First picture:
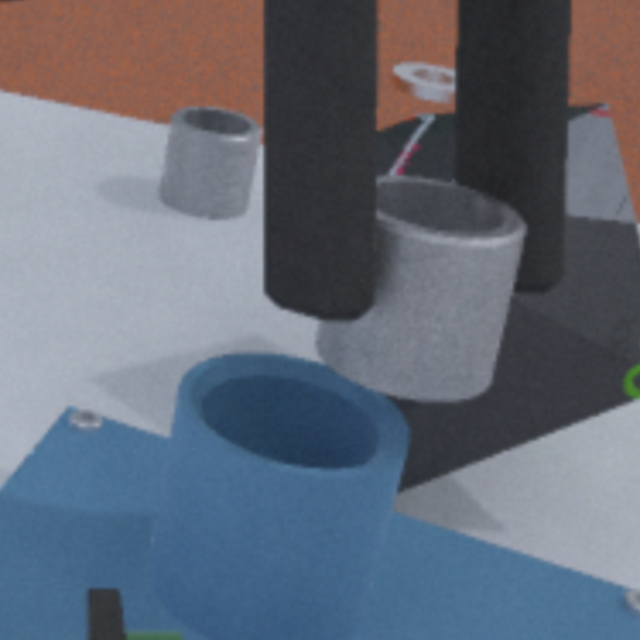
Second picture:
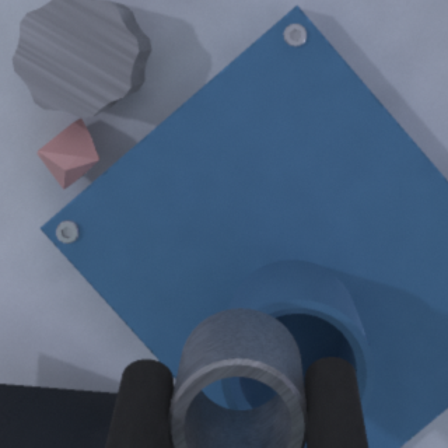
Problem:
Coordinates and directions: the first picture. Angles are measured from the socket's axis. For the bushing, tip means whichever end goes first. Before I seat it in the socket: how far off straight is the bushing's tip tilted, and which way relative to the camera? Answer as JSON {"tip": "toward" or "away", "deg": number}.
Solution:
{"tip": "toward", "deg": 2}

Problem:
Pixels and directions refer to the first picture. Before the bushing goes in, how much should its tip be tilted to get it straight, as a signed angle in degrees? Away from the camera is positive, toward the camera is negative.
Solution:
+2°

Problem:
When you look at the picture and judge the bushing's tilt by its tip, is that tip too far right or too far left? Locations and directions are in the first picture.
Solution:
The tip is too far right.

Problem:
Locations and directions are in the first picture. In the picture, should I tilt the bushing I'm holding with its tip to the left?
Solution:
Yes

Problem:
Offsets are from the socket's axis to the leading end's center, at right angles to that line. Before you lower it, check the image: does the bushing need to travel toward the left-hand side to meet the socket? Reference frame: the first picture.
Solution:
Yes

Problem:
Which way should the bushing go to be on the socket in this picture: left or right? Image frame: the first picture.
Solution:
left

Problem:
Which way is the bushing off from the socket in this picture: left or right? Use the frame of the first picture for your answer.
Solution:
right
